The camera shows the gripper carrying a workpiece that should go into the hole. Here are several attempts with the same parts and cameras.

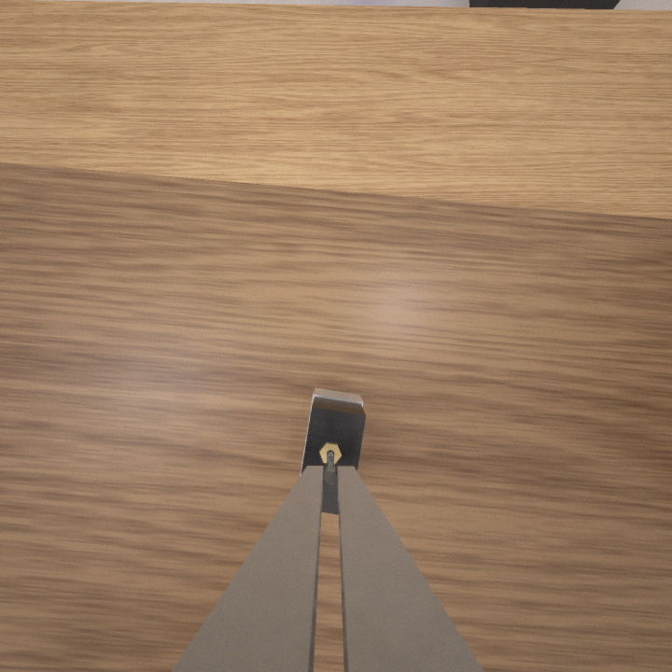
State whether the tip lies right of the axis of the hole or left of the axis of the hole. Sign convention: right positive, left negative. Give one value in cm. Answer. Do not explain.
0.00
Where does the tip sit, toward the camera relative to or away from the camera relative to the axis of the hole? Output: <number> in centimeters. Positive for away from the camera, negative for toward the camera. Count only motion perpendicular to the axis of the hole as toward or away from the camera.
0.00

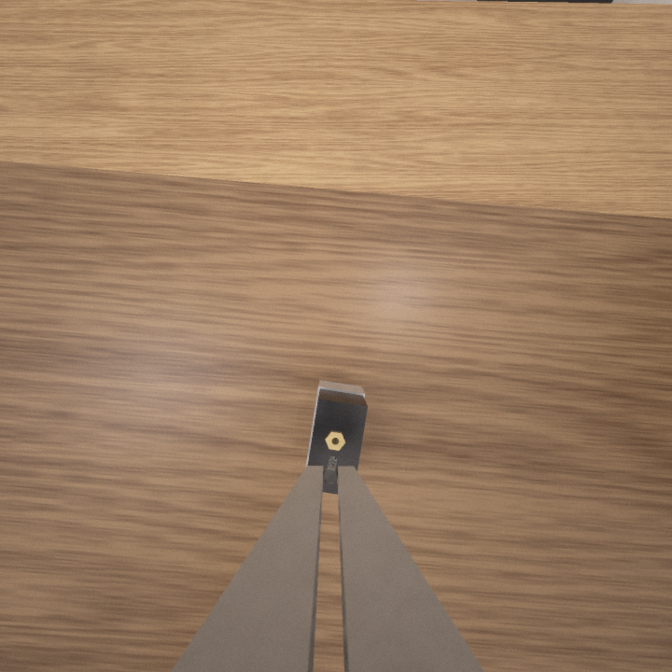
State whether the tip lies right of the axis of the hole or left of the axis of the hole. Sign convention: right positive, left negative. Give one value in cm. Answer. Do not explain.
-0.11
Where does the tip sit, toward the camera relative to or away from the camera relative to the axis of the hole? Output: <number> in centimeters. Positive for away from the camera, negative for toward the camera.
0.21

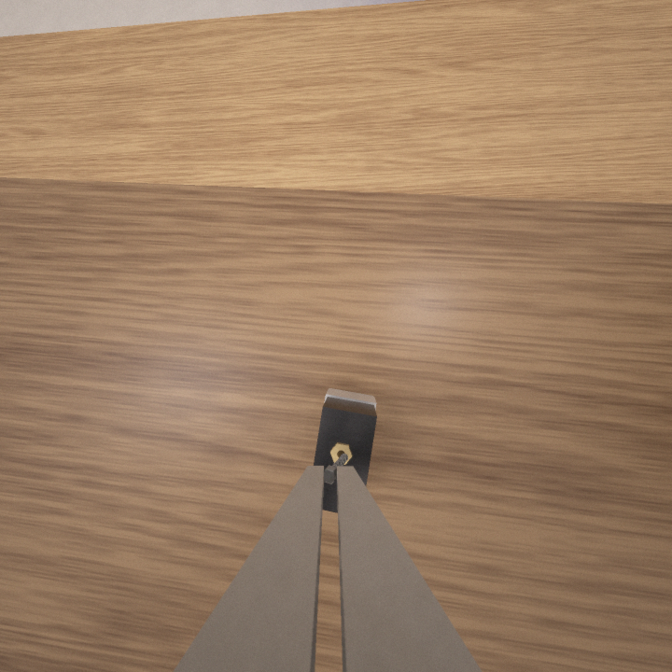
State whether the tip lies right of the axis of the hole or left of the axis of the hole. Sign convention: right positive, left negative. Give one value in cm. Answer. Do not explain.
0.16

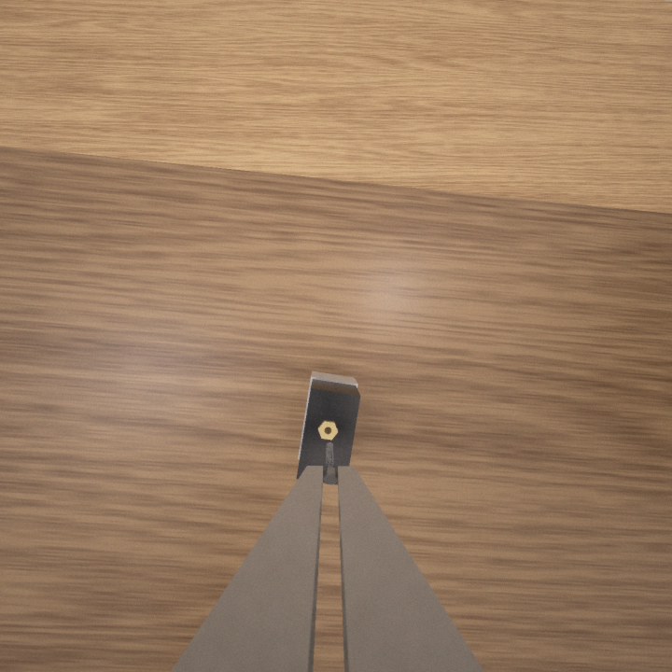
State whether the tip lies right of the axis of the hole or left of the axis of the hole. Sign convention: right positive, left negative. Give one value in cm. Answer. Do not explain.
0.06
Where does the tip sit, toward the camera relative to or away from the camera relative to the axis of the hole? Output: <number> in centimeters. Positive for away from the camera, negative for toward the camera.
0.11

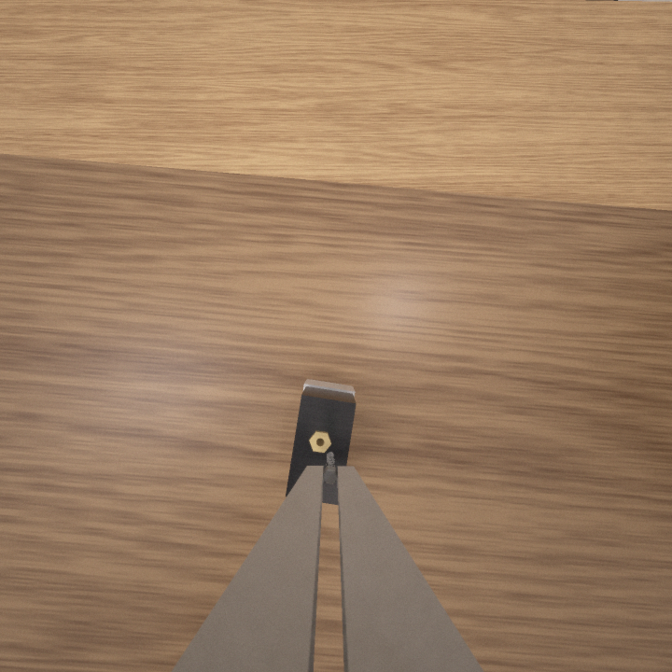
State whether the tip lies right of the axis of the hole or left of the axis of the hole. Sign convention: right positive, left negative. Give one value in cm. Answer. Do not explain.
0.43
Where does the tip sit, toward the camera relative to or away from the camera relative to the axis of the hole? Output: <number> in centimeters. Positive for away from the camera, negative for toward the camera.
0.48

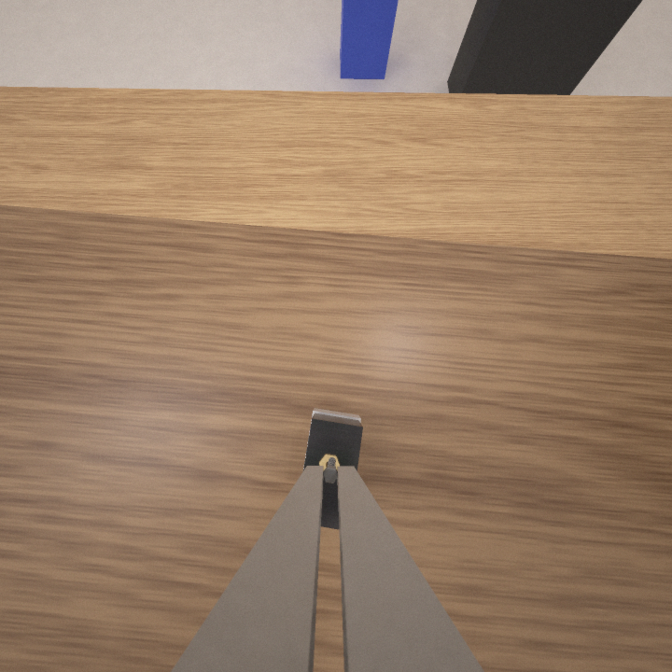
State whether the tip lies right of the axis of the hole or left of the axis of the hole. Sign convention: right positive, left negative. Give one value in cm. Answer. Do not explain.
0.10
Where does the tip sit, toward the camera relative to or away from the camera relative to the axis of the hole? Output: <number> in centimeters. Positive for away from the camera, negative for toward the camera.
-0.34

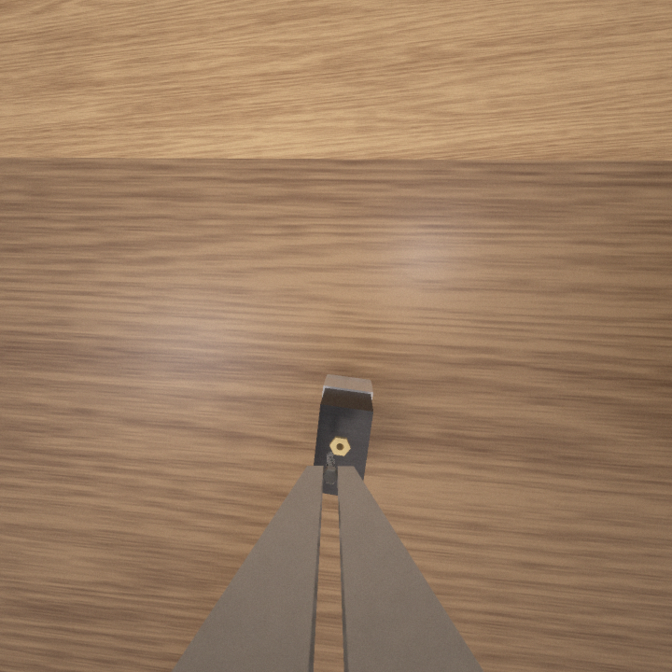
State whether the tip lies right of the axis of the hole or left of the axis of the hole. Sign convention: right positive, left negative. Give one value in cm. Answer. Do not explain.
-0.35
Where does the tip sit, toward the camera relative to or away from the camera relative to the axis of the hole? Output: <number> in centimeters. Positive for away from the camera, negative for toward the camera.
-0.05
